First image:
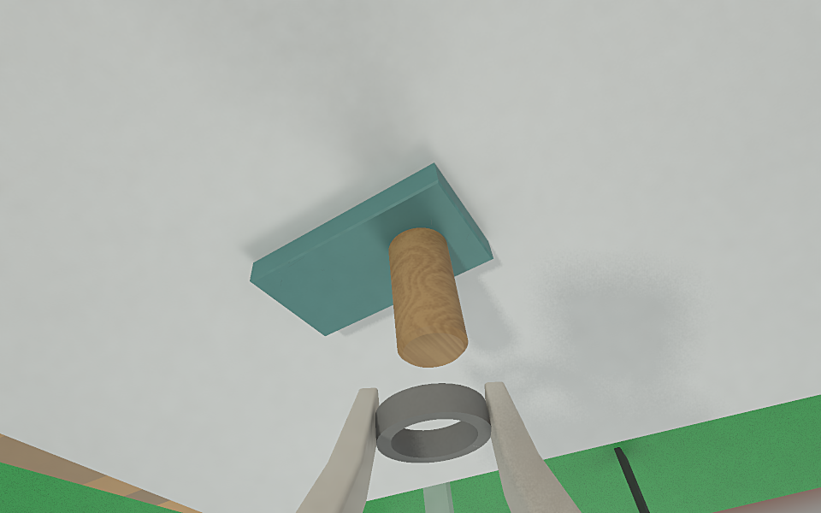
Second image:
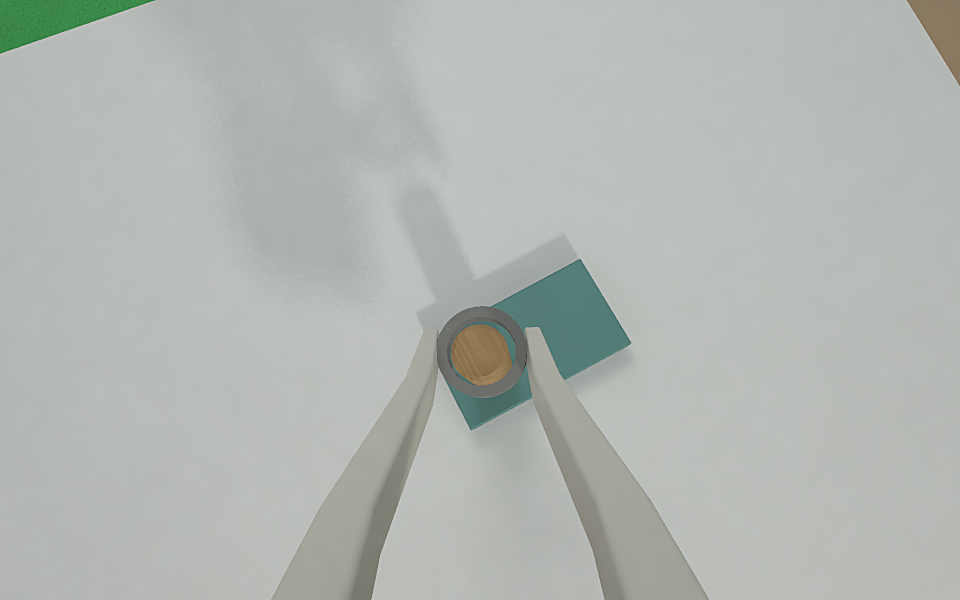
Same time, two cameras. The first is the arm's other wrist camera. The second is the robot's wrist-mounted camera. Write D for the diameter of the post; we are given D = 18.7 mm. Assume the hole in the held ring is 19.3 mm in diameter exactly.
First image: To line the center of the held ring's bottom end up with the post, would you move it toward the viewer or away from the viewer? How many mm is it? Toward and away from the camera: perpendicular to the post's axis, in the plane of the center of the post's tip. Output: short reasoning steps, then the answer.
Leading end at (430, 411), post at (433, 351)
Gap along the axis ≈ 17.8 mm
Pushed straight on, it lands at (422, 346)
Its miss has a component of 6.5 px toward the viewer
Scale that way ≈ 2.17 px/mm
Offset = 6.5 / 2.17 = 3.0 mm
=> 3.0 mm away
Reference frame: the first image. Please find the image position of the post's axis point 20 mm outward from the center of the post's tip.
(444, 424)
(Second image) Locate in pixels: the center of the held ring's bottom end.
(483, 353)
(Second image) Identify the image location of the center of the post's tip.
(479, 352)
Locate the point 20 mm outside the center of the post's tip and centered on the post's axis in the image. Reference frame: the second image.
(472, 342)
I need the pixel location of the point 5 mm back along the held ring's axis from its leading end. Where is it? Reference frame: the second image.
(481, 351)
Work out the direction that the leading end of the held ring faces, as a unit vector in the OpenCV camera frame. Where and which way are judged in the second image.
[0.09, 0.22, 0.97]
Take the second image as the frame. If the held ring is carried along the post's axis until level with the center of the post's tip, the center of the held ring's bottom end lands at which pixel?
(487, 360)
